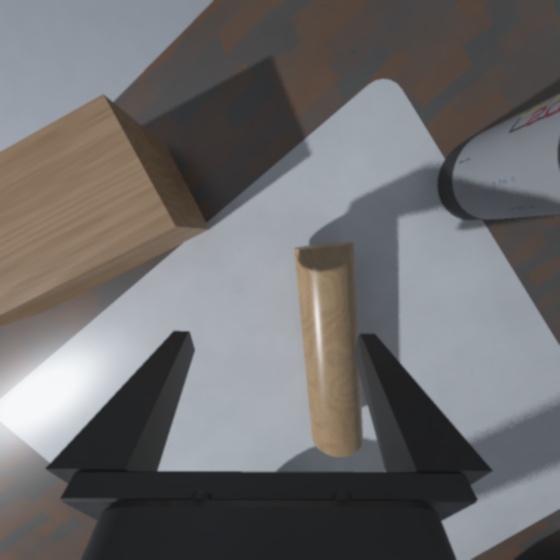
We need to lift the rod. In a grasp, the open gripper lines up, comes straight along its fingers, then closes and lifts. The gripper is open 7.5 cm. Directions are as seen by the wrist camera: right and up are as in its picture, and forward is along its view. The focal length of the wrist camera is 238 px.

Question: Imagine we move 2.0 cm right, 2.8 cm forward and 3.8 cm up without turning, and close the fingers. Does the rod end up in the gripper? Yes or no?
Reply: No
